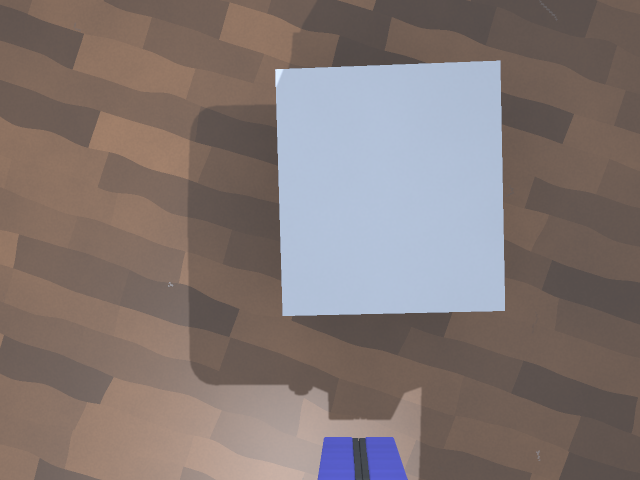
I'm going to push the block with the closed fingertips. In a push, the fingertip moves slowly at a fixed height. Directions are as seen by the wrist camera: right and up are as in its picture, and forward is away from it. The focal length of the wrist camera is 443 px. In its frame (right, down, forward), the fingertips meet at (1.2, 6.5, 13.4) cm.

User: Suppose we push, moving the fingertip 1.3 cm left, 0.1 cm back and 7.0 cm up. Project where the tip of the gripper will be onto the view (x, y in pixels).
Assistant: (316, 222)

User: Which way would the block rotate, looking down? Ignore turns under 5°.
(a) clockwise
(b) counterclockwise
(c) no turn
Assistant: a

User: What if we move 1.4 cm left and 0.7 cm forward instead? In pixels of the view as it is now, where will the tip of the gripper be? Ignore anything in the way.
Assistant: (313, 443)
